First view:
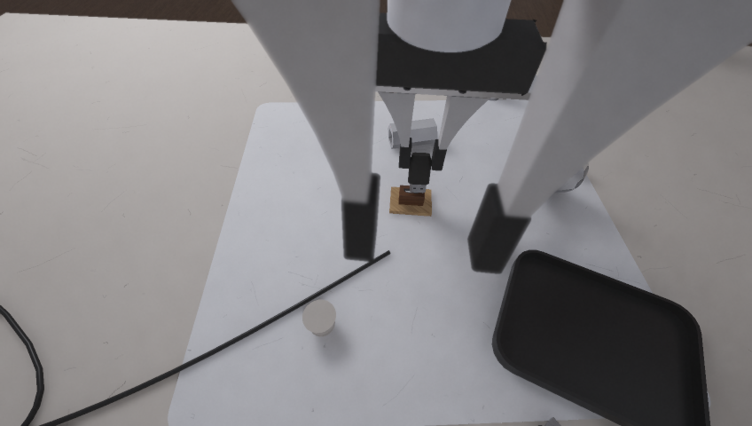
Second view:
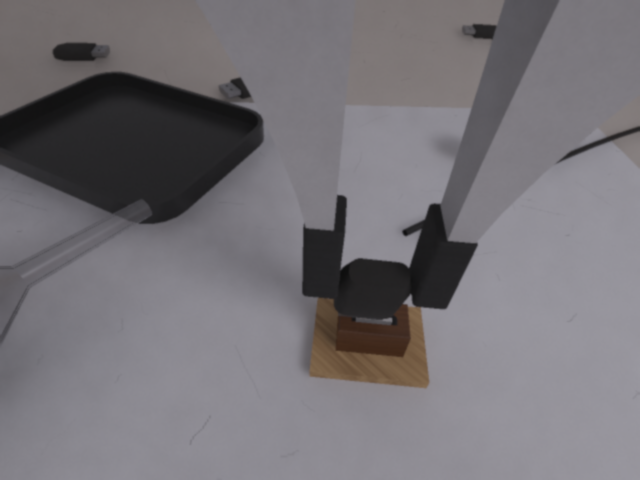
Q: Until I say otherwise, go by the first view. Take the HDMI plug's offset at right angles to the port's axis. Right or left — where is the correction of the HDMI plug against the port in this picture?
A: Left

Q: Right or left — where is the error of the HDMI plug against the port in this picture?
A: Right

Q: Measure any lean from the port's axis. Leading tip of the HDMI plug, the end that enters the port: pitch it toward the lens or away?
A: Away

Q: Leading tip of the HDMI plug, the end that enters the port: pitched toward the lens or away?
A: Toward the lens

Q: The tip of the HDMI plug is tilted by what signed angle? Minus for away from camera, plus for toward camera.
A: +19°

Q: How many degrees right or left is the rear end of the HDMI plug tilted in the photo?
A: 3° left.

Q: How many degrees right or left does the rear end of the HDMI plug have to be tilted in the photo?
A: 3° right.

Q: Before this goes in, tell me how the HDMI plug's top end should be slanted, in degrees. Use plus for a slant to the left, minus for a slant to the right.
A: -3°
